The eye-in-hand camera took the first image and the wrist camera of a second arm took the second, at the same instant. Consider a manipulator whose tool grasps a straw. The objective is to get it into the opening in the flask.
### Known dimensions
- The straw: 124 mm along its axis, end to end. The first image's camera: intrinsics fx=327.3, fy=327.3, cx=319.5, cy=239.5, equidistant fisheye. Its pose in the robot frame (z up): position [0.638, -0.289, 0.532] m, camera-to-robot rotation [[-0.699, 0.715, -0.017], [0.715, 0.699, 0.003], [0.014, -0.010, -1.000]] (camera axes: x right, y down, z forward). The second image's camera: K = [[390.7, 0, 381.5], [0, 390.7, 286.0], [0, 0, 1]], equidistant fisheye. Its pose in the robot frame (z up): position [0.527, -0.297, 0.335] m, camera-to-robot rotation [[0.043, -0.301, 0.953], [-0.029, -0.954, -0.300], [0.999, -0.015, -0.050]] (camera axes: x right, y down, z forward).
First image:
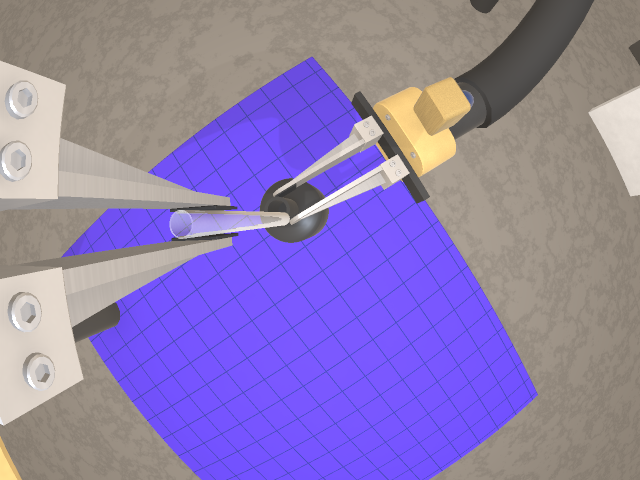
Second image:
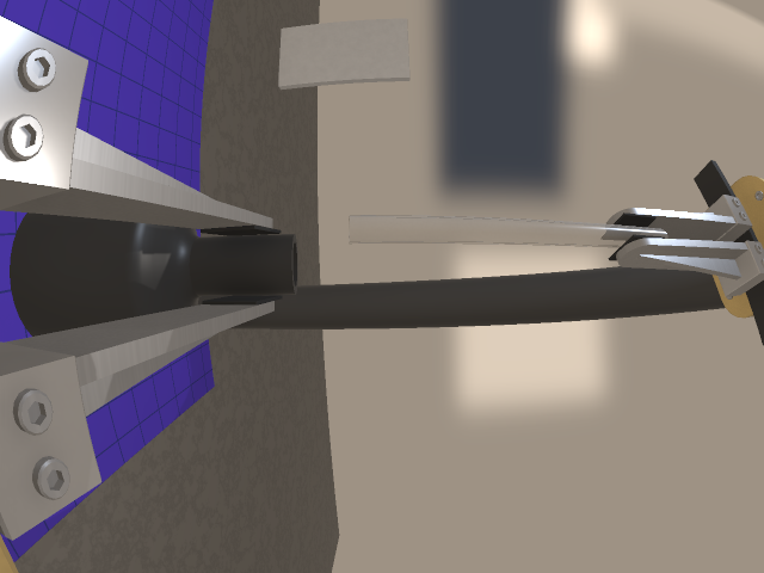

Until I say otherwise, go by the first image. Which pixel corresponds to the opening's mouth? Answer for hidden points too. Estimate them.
(277, 209)
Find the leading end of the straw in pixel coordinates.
(283, 218)
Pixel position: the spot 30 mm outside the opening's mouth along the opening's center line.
(264, 208)
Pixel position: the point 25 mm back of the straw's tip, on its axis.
(272, 219)
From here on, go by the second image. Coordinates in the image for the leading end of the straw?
(349, 229)
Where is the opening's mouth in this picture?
(295, 264)
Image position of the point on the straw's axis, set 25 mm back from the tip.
(431, 229)
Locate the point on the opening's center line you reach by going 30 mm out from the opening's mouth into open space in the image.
(392, 262)
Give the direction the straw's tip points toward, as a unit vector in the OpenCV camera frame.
[-0.99, 0.02, -0.12]
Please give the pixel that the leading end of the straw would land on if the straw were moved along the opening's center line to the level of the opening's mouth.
(293, 230)
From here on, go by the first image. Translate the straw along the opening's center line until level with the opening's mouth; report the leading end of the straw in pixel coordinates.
(289, 218)
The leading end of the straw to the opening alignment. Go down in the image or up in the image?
Up
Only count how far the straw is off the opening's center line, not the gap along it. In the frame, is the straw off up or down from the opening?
down
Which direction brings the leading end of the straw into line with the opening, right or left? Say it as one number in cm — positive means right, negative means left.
-0.88
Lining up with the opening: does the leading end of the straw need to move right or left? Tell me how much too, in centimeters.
0.88 cm left
